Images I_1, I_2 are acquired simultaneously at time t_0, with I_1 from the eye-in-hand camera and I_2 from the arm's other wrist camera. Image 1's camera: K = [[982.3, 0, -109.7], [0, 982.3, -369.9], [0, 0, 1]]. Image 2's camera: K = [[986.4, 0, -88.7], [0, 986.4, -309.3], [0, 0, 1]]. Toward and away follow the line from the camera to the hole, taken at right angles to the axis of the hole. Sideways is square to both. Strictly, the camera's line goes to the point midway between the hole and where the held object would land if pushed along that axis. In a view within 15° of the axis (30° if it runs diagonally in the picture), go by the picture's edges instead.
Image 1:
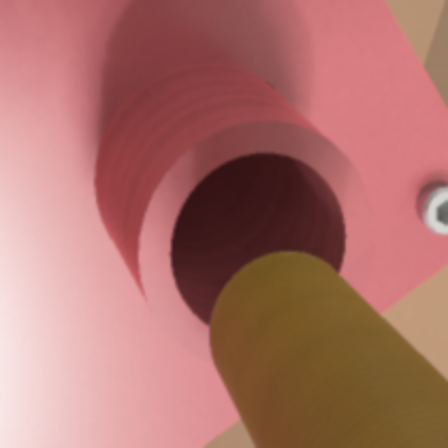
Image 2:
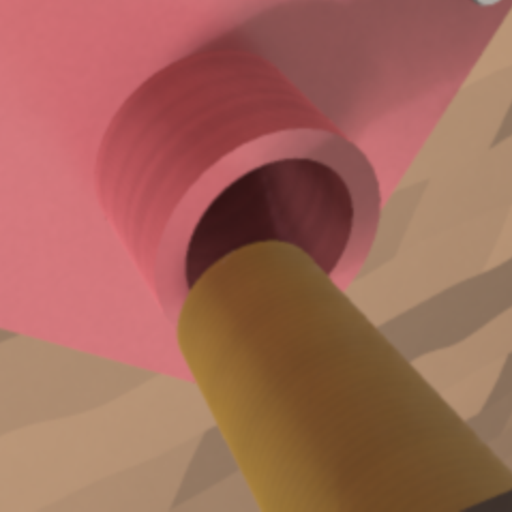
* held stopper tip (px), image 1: (282, 329)
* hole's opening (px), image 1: (259, 245)
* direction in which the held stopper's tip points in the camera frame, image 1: [-0.13, -0.01, 0.99]
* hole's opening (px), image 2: (270, 241)
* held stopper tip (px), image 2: (249, 310)
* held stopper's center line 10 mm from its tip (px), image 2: (337, 435)
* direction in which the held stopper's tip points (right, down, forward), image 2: [-0.25, -0.23, 0.94]
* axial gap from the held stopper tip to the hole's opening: 3.2 mm
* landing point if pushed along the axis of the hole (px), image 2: (225, 276)
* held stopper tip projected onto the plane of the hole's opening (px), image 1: (261, 300)
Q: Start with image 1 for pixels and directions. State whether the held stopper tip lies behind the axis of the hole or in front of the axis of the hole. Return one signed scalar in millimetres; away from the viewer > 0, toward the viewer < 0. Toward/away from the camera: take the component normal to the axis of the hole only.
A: 3.7
